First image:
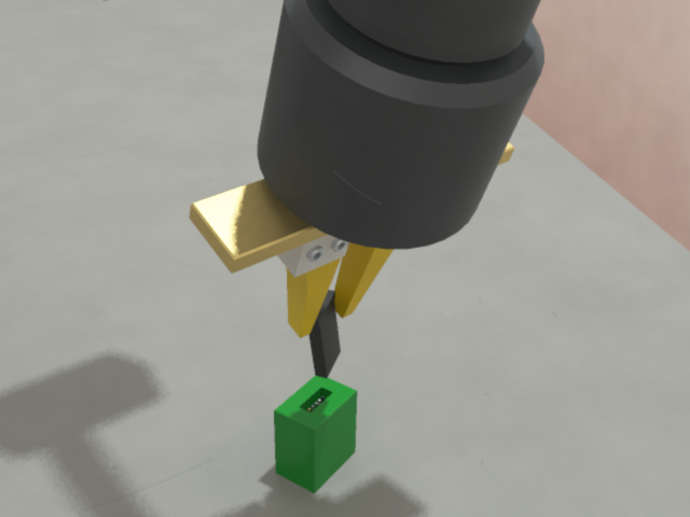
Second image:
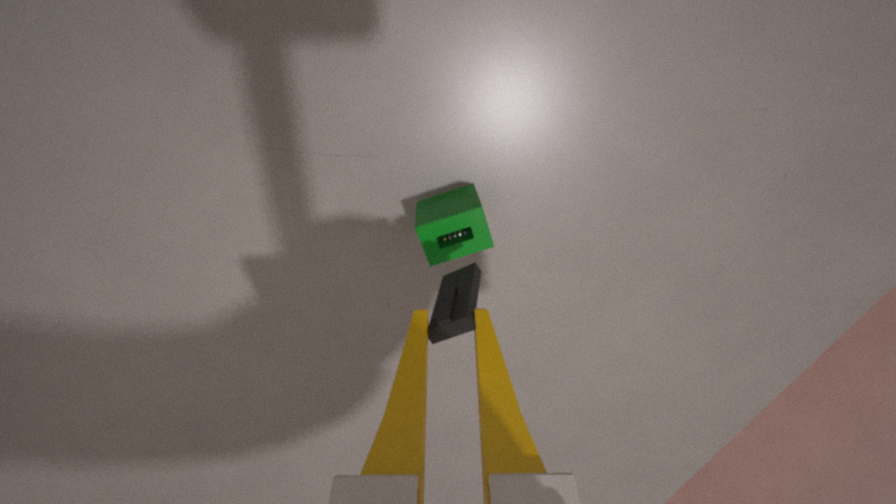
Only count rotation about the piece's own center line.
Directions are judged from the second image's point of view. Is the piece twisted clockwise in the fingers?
no

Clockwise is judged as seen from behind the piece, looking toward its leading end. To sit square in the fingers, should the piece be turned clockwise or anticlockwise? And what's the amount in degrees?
31° clockwise
